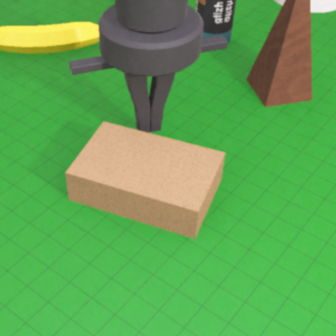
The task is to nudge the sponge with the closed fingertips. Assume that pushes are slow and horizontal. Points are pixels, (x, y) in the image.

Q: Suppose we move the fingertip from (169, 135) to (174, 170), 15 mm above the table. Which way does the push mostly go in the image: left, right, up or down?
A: down

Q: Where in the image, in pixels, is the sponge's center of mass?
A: (146, 176)

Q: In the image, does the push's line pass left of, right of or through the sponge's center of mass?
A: Right of it

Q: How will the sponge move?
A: It slides, and turns clockwise by about 20° (seen from above).
